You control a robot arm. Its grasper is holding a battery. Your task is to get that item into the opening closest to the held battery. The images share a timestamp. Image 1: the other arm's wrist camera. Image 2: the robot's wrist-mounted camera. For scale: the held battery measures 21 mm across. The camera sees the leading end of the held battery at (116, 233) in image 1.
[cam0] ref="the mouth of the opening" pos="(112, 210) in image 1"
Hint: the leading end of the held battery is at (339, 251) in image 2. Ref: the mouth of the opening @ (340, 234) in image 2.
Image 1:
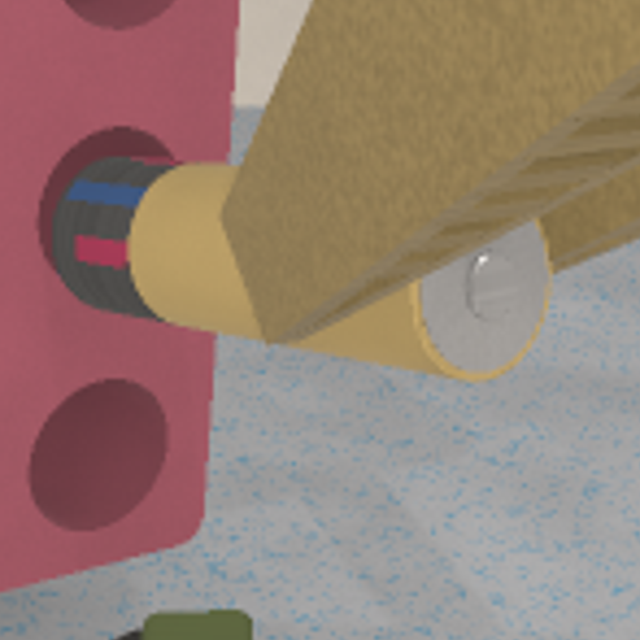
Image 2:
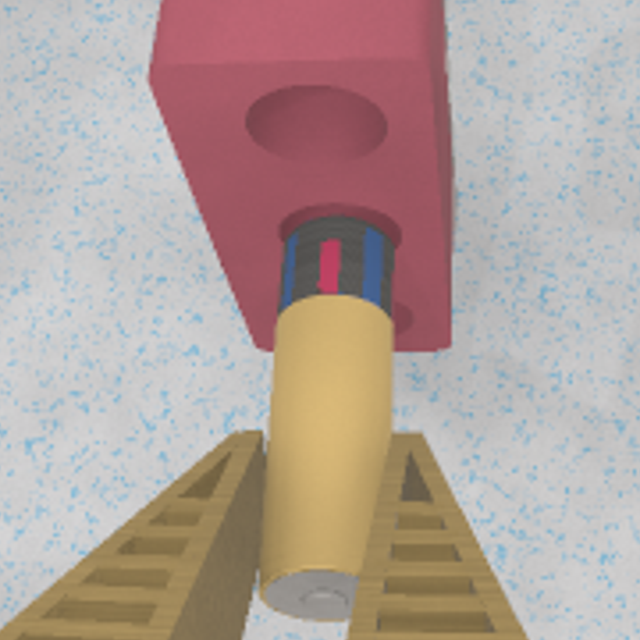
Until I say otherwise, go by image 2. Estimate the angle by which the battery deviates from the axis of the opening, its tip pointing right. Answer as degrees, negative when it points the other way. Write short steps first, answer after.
Tip at (339, 251)
50 mm back along its center line: (328, 486)
If it were straight, that would be at (327, 509)
The difference has a component of 0.2 px left
At about 5.95 px/mm, that's 0.2 / 5.95 = 0.0 mm
Its rear end leans asin(0.0 / 50) = 0° that way
Final answer: 0

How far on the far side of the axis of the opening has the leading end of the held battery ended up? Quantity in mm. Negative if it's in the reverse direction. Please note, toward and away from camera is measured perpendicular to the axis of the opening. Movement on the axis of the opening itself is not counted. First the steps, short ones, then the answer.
Image 2: tip at (339, 251), opening at (340, 234)
Image 1: tip at (116, 233), opening at (112, 210)
Let g be the gap along the axis, d the offset away from image 2's camera, and s the offset to the right in image 2
s ≈ -0.1 mm
In image 2 it looks 3.0 mm out along the axis: 0.88 g + 0.48 d = 3.0
In image 1 it looks 2.6 mm across the axis (down is positive): 0.94 d - 0.34 s = 2.6
Solving: g = 1.9 mm, d = 2.7 mm
Final answer: +2.7

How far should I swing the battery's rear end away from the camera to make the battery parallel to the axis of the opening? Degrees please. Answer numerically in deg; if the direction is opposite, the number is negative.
+11

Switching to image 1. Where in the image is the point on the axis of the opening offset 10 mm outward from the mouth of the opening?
(153, 230)

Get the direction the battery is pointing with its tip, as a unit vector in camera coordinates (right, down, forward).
[-0.65, -0.11, 0.75]

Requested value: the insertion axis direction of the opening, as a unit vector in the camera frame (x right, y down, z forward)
[-0.62, -0.31, 0.72]

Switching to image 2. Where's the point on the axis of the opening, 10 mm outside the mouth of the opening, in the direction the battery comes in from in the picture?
(338, 282)

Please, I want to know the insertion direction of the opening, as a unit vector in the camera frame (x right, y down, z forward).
[-0.01, -0.90, 0.43]

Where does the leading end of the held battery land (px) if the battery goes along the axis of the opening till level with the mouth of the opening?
(339, 241)

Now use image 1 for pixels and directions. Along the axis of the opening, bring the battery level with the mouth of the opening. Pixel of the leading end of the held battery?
(108, 230)

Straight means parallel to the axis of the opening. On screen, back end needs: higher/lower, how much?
Lower, 11°

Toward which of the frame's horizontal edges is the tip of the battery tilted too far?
Toward the bottom edge
